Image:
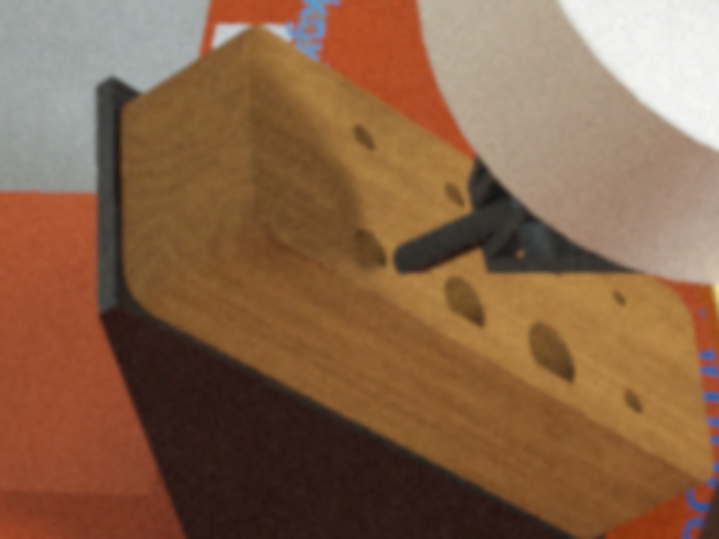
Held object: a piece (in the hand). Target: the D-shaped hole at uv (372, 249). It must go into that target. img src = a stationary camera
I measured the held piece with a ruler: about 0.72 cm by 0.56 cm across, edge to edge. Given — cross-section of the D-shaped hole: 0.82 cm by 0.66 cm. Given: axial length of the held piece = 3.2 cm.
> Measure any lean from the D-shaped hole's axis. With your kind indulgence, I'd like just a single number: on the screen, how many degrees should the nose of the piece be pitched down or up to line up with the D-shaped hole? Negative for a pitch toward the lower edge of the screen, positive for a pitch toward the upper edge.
-4°
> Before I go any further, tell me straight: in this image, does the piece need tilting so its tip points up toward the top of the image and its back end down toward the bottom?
No
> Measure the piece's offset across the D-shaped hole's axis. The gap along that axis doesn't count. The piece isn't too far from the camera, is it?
No, it isn't.
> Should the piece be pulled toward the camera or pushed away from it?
pushed
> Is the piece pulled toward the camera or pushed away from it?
pulled
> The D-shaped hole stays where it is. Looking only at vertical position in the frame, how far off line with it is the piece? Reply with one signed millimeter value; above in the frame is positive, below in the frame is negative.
-5.3 mm
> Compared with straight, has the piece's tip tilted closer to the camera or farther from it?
Farther from the camera.
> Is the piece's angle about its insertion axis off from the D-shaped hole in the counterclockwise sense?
Yes.
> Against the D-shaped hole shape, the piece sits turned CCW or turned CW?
CCW
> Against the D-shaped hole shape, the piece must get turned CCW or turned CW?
CW
